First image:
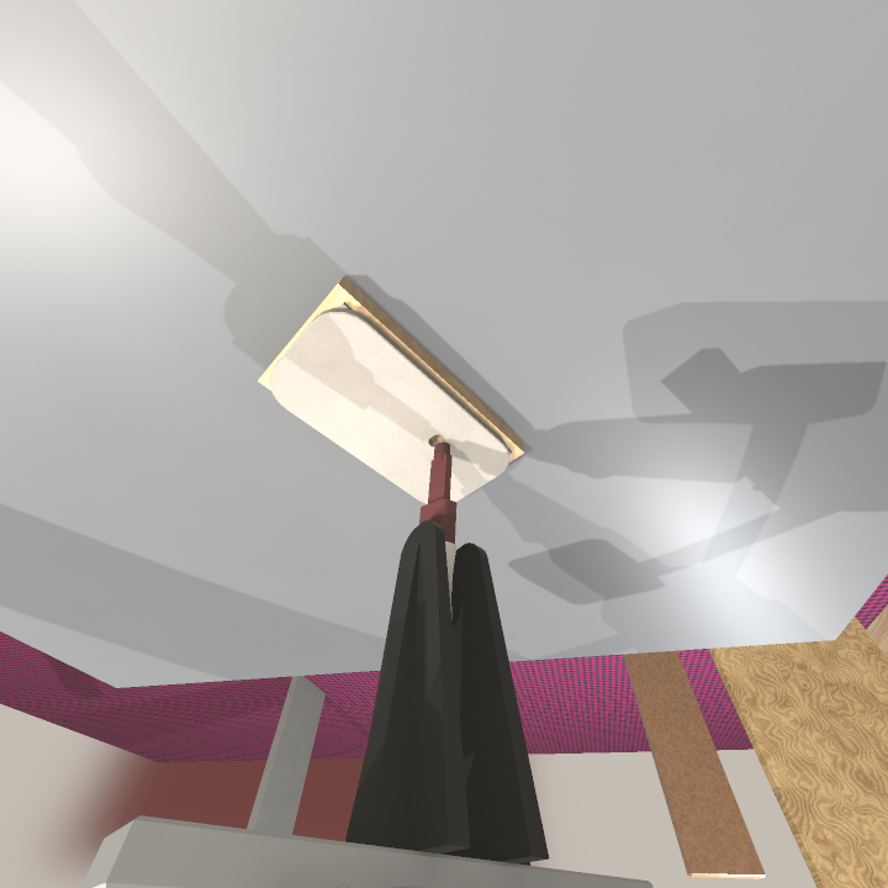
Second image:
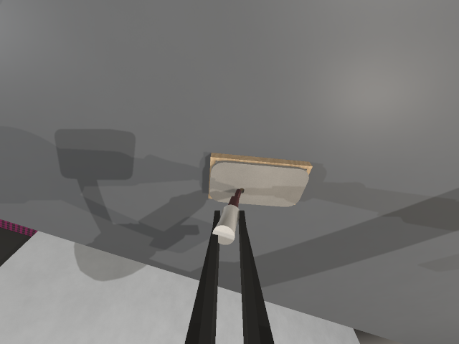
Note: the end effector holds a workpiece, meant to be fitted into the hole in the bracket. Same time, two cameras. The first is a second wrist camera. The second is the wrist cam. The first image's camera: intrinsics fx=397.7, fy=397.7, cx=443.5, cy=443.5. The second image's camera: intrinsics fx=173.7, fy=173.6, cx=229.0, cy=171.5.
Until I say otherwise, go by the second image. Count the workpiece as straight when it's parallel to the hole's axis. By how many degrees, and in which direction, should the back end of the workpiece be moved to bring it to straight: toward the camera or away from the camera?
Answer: 18°, away from the camera

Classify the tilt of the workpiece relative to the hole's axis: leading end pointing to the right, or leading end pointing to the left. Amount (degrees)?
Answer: Right, 10°

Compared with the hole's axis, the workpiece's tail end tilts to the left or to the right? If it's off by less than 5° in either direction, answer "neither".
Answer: Left

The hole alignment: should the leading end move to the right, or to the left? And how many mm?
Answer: Right, 2.6 mm
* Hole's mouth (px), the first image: (436, 441)
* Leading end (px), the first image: (442, 446)
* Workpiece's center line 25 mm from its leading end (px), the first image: (438, 509)
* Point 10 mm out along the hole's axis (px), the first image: (435, 459)
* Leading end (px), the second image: (238, 191)
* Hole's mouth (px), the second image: (241, 190)
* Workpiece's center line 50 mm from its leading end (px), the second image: (227, 223)
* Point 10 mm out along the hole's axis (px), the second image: (242, 198)
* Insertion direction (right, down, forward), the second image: [-0.01, -0.57, 0.82]
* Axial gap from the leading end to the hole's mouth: 1.1 mm
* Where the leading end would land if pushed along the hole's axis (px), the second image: (238, 191)
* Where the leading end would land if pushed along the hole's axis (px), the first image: (442, 444)
